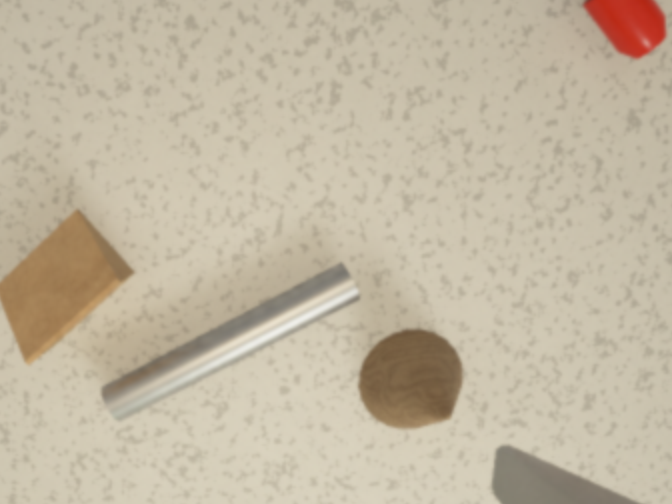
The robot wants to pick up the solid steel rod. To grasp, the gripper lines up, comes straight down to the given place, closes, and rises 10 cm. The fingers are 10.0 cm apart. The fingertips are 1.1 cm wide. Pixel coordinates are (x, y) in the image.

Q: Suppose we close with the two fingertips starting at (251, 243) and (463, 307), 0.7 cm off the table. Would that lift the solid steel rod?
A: No.
